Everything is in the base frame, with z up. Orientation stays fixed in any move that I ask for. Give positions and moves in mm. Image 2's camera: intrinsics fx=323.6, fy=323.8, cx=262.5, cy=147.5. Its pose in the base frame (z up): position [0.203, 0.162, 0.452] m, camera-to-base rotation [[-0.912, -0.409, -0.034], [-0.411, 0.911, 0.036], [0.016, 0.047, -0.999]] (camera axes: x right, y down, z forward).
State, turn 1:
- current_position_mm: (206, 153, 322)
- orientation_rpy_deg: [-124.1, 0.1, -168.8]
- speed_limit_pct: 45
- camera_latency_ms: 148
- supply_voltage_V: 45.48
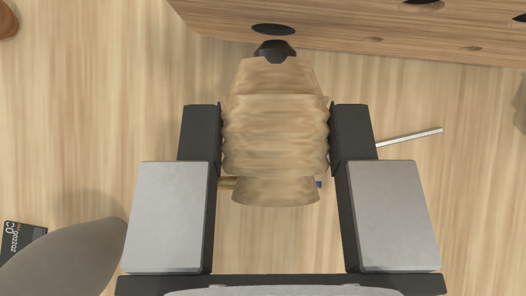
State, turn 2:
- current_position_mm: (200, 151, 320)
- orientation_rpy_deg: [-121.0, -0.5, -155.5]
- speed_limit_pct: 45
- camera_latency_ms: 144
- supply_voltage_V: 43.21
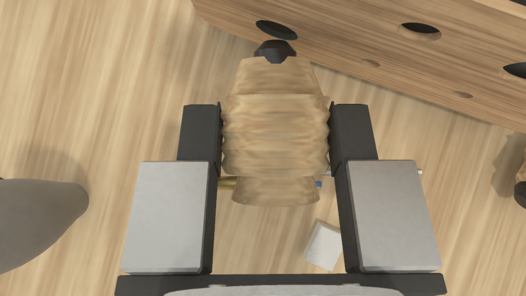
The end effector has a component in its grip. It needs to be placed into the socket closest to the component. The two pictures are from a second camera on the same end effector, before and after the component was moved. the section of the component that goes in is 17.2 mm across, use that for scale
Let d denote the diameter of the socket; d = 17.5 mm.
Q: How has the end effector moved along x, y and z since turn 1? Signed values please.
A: (-6, -2, -2)
